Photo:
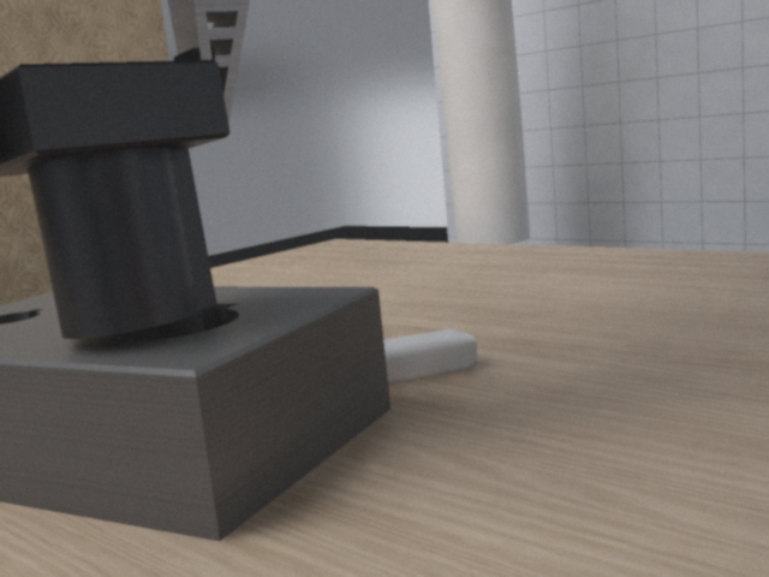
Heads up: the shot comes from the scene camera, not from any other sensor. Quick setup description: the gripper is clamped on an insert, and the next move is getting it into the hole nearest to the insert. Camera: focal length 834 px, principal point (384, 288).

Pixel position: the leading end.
(132, 323)

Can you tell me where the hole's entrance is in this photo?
(175, 322)

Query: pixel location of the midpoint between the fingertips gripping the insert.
(101, 150)

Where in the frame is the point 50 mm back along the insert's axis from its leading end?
(95, 136)

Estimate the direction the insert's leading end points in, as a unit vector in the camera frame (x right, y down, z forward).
[0.16, 0.98, 0.12]

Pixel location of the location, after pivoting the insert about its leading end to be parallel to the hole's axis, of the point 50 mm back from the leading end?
(101, 134)

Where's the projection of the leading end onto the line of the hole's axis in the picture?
(173, 310)

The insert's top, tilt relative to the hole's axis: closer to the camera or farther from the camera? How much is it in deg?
farther, 5 degrees

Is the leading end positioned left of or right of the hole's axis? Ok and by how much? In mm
left, 11 mm

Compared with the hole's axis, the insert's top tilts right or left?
left

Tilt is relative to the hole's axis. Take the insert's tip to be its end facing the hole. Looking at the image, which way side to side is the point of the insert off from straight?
Right

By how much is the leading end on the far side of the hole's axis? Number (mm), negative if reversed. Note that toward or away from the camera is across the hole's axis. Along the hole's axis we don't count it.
-9

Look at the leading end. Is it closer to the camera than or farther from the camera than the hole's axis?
closer

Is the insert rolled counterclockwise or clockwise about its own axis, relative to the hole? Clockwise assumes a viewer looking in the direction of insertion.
clockwise
